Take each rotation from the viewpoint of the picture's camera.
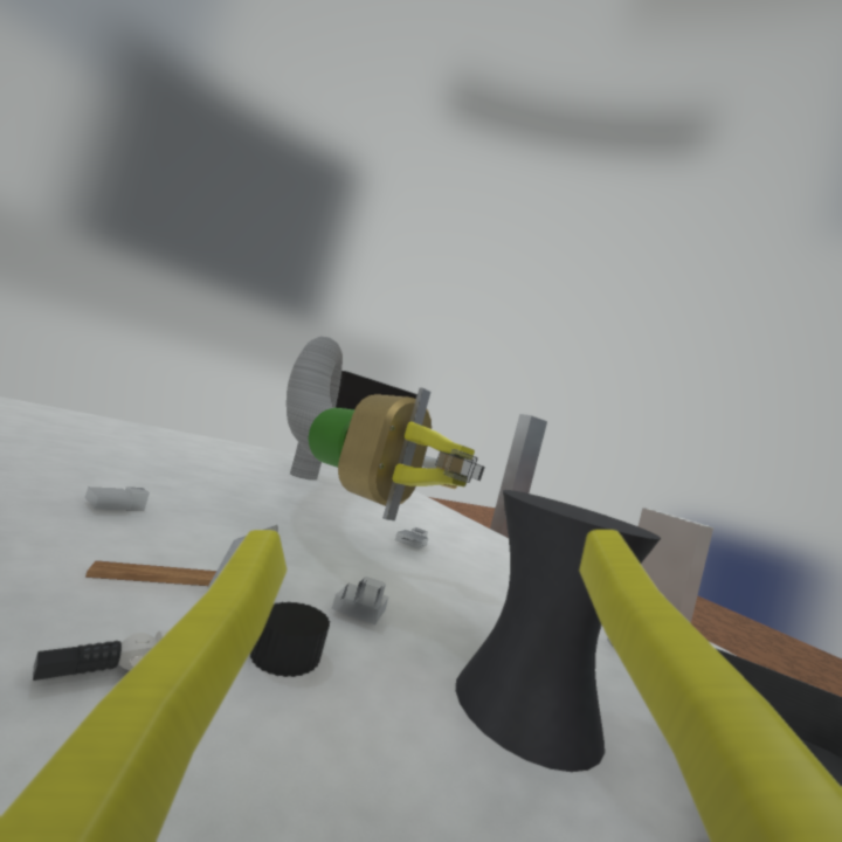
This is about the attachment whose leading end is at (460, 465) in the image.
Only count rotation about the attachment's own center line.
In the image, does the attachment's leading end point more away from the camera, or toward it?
toward
